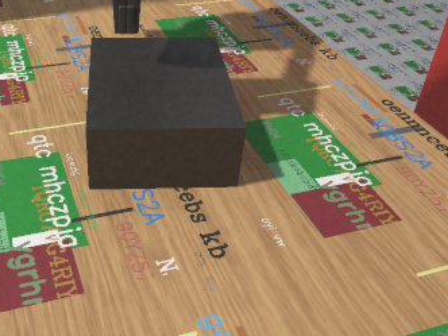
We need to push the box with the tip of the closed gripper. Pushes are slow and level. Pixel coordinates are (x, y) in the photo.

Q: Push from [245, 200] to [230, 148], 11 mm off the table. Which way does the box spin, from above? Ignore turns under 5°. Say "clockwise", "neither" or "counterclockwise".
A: counterclockwise
